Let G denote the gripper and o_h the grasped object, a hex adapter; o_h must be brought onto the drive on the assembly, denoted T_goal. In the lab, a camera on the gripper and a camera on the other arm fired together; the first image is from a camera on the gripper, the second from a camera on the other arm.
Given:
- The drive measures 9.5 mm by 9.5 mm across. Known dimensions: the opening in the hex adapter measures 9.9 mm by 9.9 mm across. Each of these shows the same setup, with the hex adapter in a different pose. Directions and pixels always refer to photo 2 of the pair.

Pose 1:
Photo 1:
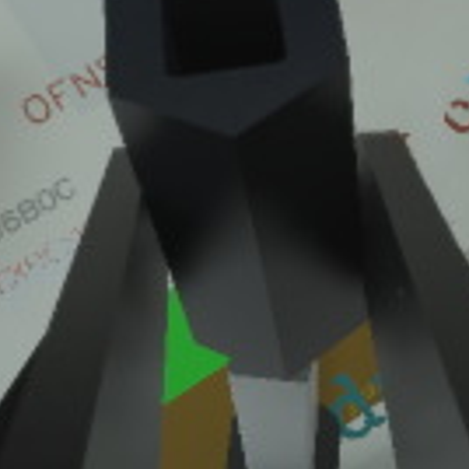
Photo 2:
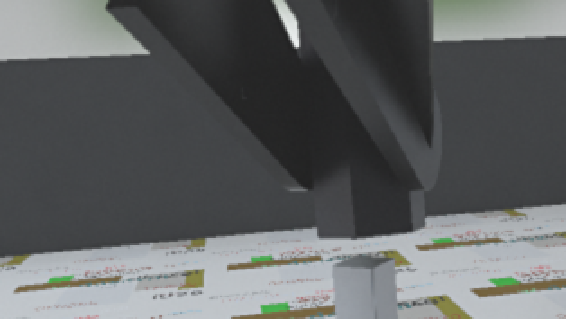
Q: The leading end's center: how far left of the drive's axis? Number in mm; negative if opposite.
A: -2
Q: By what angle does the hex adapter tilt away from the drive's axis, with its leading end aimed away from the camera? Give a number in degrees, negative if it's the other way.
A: -6
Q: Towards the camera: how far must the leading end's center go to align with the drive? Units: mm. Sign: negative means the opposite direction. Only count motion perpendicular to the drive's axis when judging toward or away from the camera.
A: +4

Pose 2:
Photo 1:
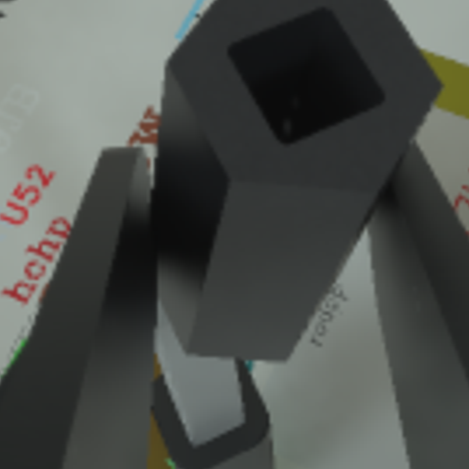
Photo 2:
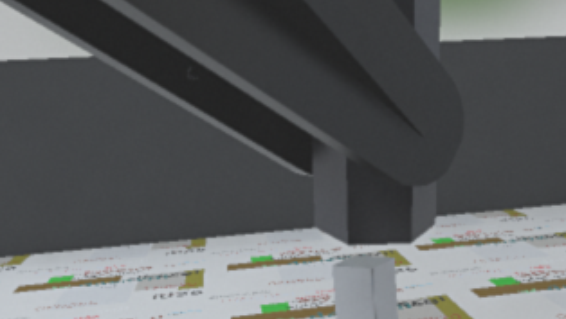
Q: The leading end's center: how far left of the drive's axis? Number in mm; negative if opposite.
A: -3
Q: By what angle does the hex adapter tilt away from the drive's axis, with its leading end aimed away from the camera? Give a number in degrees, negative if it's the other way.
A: +9
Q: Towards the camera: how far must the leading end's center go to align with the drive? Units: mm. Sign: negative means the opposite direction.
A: -8

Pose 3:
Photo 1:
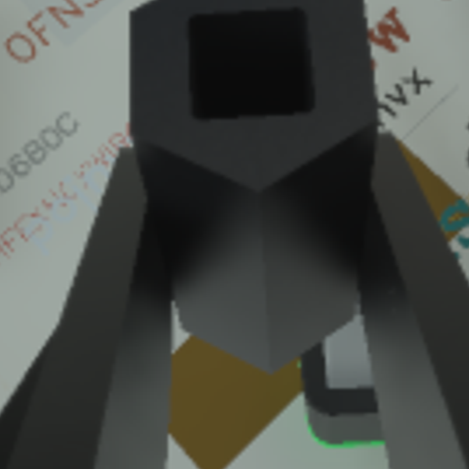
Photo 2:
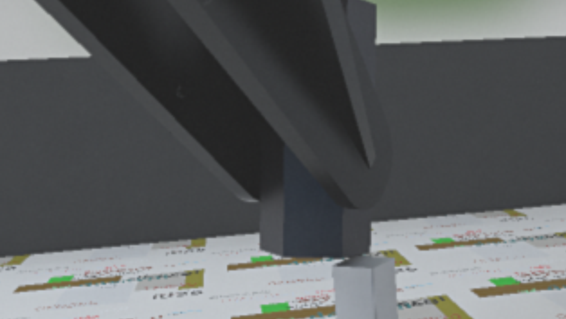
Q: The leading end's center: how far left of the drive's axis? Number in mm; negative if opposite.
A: +10
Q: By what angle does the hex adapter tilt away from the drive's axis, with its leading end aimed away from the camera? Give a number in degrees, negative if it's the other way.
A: -4
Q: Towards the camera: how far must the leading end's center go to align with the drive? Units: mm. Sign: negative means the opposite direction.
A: +6

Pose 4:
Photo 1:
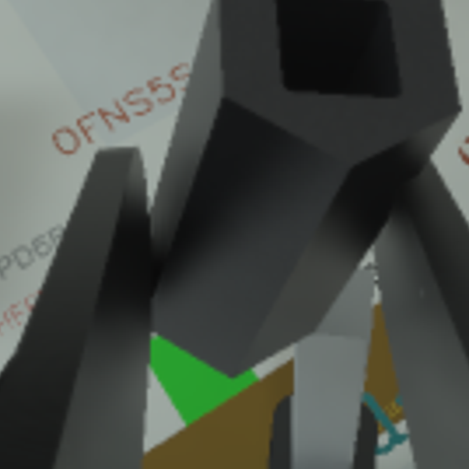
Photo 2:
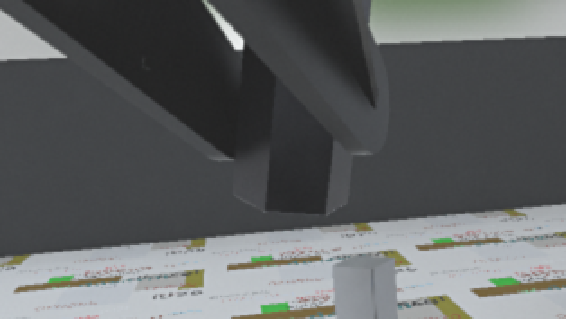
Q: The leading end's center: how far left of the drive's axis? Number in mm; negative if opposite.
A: +13
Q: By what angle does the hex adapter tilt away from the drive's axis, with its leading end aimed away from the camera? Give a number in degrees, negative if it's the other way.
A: +8
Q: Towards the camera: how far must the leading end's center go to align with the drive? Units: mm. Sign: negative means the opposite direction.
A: +2

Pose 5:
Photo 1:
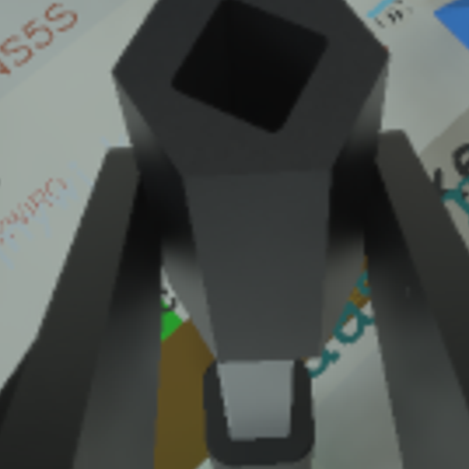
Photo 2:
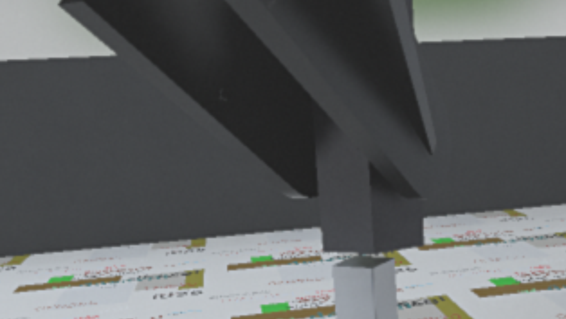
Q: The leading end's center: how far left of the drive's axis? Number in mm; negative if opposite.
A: -2
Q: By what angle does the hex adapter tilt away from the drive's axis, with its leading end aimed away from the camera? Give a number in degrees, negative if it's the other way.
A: -2
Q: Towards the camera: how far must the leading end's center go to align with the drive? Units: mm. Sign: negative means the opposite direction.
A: +1

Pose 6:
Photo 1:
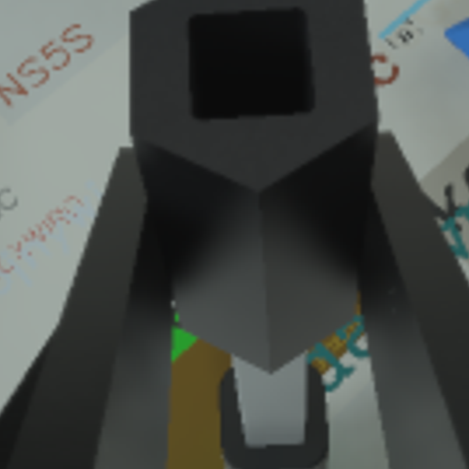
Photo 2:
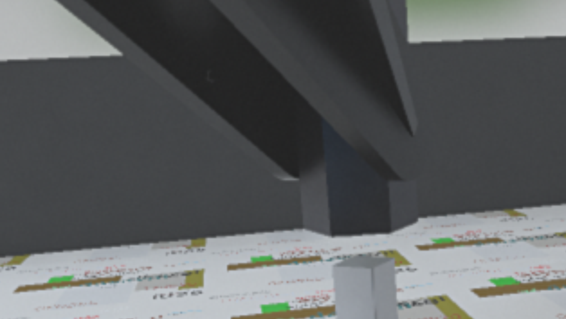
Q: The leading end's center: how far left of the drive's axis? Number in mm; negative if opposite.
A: 0
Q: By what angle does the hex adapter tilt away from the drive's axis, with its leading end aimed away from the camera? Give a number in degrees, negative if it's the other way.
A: 0
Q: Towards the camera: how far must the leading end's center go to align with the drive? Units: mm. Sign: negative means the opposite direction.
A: 0
